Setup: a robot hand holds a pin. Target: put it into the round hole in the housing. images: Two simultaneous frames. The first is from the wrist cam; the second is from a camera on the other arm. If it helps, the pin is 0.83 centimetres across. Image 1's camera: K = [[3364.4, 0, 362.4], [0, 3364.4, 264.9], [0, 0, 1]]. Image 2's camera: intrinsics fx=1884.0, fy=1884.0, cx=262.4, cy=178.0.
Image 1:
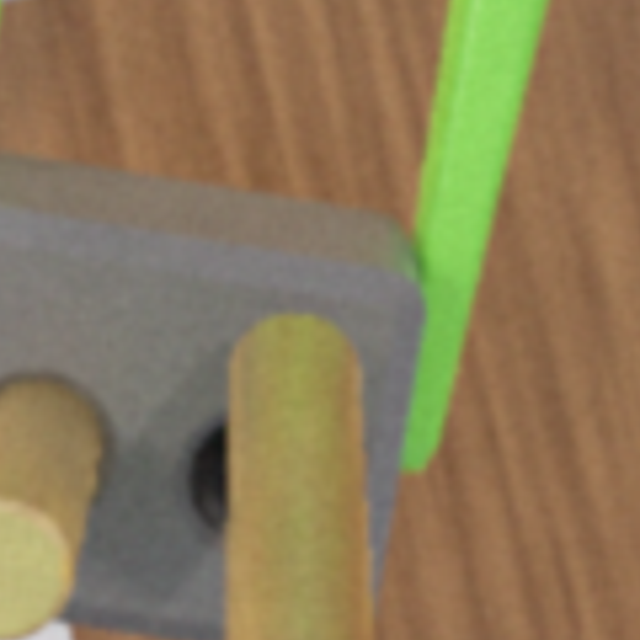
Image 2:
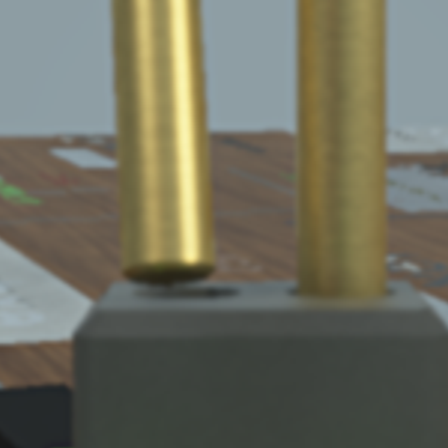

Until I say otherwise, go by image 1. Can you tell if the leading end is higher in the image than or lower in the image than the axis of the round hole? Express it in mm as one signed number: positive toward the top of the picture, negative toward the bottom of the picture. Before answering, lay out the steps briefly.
Leading end at x=294, y=365, round hole at x=253, y=482
Gap along the axis ≈ 2.3 mm
Pushed straight in, it lands at x=294, y=359
Its miss has a component of 123.7 px toward the top of the picture
Scale that way ≈ 15.08 px/mm
Offset = 123.7 / 15.08 = 8.2 mm
=> +8.2
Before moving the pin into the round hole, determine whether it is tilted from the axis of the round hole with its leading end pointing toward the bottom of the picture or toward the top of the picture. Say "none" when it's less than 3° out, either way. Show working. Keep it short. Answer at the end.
Leading end at x=294, y=365
30 mm back along its center line: x=300, y=626
If it were straight, that would be at x=299, y=470
The difference has a component of 162.5 px toward the bottom of the picture
At about 17.46 px/mm, that's 162.5 / 17.46 = 9.3 mm
Its rear end leans asin(9.3 / 30) = 18° that way, so its leading end points toward the top of the picture
=> Up
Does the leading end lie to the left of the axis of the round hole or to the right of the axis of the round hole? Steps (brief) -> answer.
Leading end at x=294, y=365, round hole at x=253, y=482
Gap along the axis ≈ 2.3 mm
Pushed straight in, it lands at x=294, y=359
Its miss has a component of 40.9 px right
Scale that way ≈ 15.41 px/mm
Offset = 40.9 / 15.41 = 2.7 mm
=> Right
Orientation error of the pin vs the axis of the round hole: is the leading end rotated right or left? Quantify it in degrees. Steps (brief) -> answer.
Leading end at x=294, y=365
30 mm back along its center line: x=300, y=626
If it were straight, that would be at x=299, y=470
The difference has a component of 0.7 px right
At about 17.95 px/mm, that's 0.7 / 17.95 = 0.0 mm
Its rear end leans asin(0.0 / 30) = 0° that way
=> 0°
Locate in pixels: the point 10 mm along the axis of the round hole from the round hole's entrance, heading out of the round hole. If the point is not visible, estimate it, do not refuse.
x=253, y=519
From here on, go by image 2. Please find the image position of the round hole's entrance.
x=186, y=292
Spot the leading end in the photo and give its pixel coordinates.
x=169, y=277
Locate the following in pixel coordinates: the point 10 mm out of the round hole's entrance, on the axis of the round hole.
x=185, y=184
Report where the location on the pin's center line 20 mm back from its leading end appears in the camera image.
x=158, y=60
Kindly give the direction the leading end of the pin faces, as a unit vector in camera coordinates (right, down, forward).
[0.06, 0.96, -0.26]
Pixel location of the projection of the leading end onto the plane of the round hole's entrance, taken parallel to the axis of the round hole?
x=169, y=303
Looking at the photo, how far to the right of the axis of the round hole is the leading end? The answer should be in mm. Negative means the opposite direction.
-1.5
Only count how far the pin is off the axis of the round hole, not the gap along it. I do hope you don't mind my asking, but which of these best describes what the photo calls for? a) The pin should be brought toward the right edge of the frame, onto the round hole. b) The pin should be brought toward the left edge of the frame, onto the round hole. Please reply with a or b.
a
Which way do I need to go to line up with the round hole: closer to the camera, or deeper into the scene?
Deeper into the scene.
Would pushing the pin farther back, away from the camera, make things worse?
No
